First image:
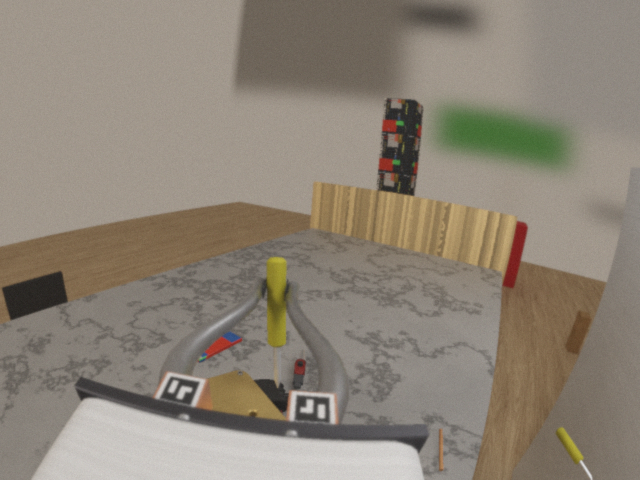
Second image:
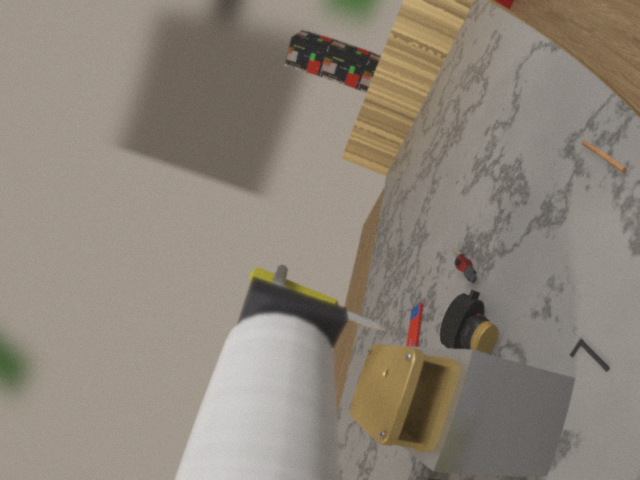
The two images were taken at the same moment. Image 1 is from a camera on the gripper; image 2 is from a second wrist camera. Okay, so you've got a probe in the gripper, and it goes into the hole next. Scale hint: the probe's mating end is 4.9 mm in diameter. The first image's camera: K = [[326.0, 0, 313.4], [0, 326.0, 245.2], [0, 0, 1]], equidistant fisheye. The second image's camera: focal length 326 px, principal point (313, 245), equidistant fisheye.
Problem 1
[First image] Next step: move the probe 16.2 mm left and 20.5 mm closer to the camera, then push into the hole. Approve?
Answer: Not yet. Swing the probe's rear end 12 deg closer to the camera, pivoting on its tip. Then make that move, and guide it straight in.
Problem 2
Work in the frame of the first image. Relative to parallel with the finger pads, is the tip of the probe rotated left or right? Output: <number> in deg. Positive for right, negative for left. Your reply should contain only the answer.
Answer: 5
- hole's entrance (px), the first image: (252, 413)
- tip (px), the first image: (277, 387)
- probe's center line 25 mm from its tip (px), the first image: (277, 354)
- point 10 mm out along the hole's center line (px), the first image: (252, 402)
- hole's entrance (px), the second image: (385, 372)
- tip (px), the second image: (385, 329)
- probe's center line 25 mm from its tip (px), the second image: (346, 314)
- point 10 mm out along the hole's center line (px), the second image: (369, 367)
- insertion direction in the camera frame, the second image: [0.94, 0.35, 0.03]
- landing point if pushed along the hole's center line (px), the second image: (392, 331)
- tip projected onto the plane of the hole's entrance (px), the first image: (277, 392)
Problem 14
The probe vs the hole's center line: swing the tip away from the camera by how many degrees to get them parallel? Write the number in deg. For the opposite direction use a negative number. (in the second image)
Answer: 12
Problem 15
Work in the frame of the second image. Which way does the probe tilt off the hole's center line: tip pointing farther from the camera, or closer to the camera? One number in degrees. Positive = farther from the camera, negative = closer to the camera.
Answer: -12
